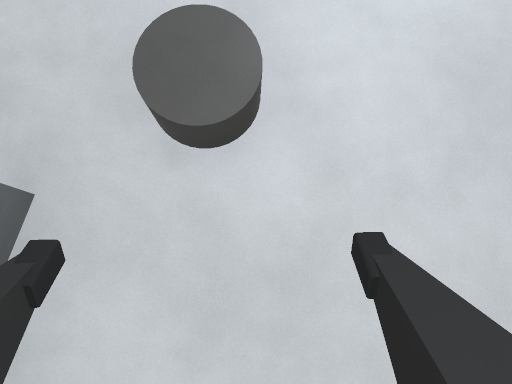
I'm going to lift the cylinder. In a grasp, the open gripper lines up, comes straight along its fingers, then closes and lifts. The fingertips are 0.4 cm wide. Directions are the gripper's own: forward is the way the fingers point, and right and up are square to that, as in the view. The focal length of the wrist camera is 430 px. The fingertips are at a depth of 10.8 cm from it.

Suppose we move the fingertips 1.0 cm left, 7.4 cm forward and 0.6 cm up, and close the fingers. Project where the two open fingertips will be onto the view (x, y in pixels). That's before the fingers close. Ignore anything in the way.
(102, 121) and (287, 118)

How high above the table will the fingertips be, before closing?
2.2 cm

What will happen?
It slips out as the fingers close.
